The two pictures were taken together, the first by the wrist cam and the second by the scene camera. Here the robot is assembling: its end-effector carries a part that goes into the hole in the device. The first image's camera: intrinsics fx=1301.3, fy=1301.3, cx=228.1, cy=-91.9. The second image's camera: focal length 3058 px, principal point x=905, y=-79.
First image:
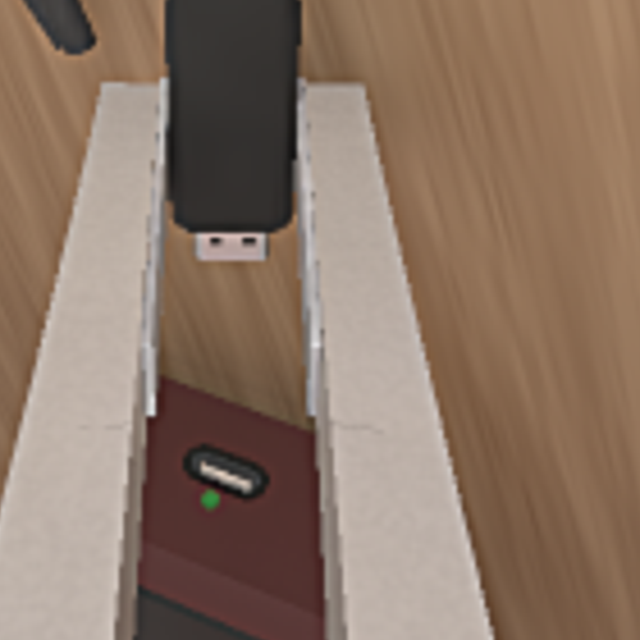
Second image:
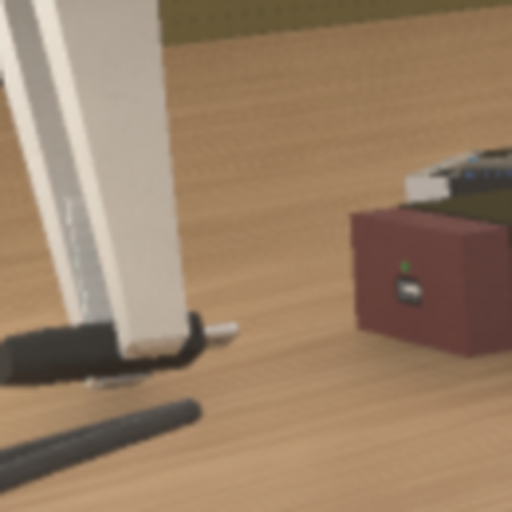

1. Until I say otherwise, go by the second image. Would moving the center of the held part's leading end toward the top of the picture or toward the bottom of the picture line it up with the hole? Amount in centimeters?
0.31 cm up
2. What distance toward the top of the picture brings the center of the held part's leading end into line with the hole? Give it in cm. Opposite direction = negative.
0.31
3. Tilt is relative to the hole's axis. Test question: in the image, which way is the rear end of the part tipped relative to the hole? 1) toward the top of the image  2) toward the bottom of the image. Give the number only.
1
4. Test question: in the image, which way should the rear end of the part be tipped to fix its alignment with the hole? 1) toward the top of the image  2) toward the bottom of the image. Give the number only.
2
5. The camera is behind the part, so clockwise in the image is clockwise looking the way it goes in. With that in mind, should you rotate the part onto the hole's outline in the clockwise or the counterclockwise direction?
Rotate it in the clockwise direction.
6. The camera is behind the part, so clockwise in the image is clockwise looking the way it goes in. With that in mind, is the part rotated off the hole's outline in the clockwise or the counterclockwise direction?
It's rotated off in the counterclockwise direction.
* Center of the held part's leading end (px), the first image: x=232, y=253
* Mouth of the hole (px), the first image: x=225, y=471
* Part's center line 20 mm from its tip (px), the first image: x=232, y=118
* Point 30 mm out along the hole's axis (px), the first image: x=222, y=299
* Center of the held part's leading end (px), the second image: x=232, y=335
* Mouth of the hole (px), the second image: x=408, y=290
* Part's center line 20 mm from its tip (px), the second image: x=119, y=348
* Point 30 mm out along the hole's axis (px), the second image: x=252, y=313
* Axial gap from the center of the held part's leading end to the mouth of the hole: 3.40 cm
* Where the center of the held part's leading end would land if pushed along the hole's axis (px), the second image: x=409, y=308
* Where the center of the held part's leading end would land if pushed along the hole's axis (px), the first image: x=234, y=450
